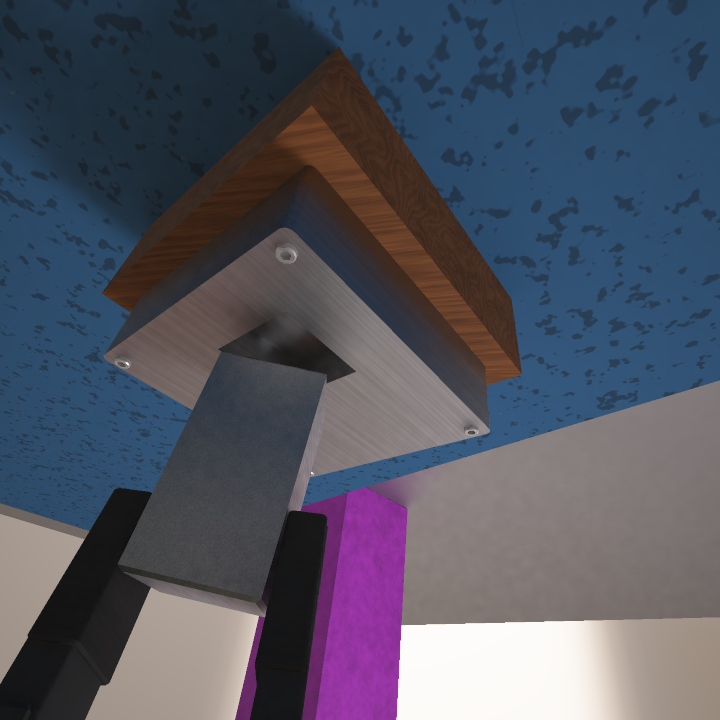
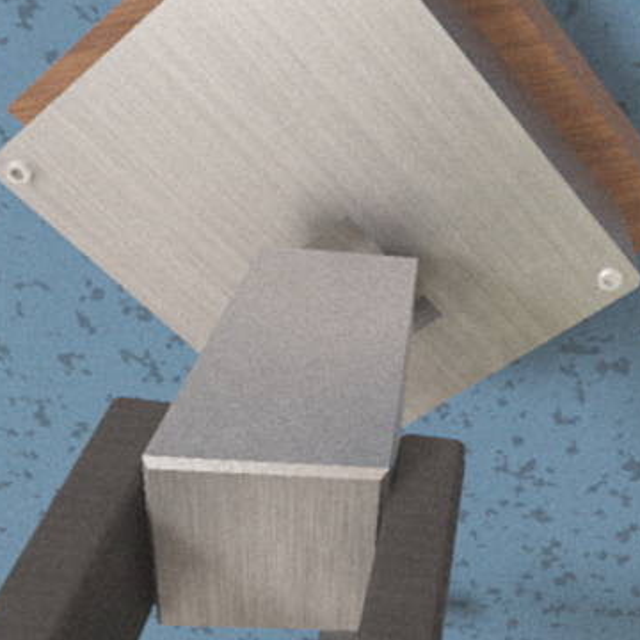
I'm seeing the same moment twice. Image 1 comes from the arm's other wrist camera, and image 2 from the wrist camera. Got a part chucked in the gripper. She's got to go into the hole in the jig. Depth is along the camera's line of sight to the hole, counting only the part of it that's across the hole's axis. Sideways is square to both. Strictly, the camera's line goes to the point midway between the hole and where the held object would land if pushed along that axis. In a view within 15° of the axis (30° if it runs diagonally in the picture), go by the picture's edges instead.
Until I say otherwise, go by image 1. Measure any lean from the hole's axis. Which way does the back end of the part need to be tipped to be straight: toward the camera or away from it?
The back end needs to be tipped toward the camera.

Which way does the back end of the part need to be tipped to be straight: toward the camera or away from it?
The back end needs to be tipped toward the camera.

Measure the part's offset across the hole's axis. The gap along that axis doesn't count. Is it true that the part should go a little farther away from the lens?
No

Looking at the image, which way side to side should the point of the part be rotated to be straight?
Left

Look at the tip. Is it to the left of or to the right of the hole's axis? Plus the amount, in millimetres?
Left, 0.3 mm
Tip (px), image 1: x=277, y=389
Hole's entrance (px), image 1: x=287, y=360
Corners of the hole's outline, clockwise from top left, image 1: x=217, y=349, x=285, y=311, x=356, y=371, x=288, y=398
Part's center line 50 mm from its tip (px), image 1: x=214, y=562
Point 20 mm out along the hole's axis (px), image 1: x=271, y=414
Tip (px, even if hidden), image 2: x=338, y=314
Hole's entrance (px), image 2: x=343, y=302
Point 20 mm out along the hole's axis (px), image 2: x=319, y=362
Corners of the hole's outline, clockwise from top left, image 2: x=242, y=290, x=347, y=215, x=443, y=315, x=340, y=380
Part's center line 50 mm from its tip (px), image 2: x=279, y=510
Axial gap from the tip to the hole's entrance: 8.9 mm
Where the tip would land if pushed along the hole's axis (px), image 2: x=348, y=290
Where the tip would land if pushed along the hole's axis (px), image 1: x=284, y=366

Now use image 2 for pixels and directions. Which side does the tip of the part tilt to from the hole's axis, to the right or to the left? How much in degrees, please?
Left, 3°

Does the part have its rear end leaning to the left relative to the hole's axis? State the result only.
No
